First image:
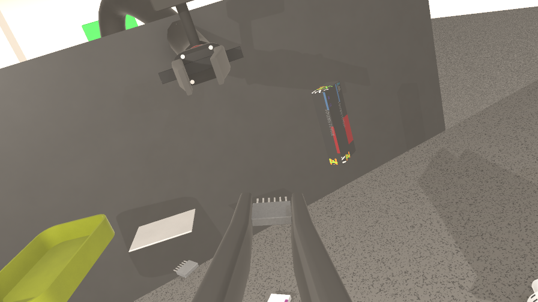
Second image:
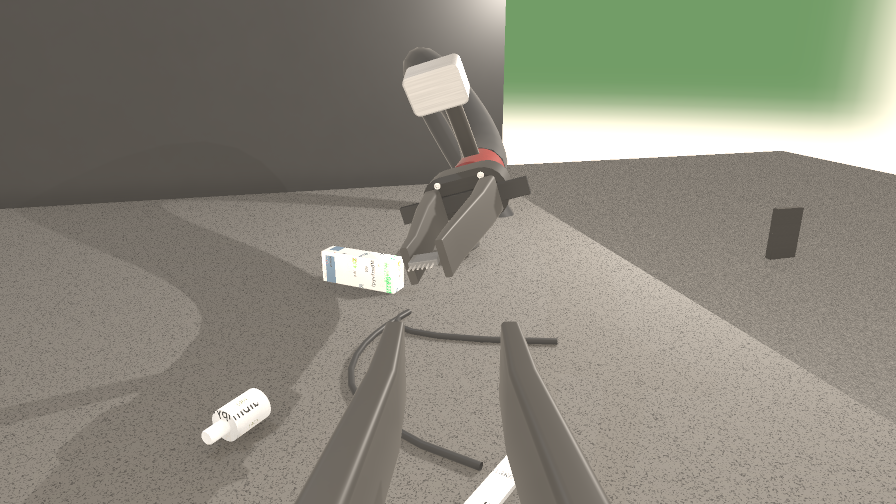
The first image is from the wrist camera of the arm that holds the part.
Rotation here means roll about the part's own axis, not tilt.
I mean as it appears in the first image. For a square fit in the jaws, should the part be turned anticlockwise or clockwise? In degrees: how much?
clockwise, 4°
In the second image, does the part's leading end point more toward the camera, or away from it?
toward
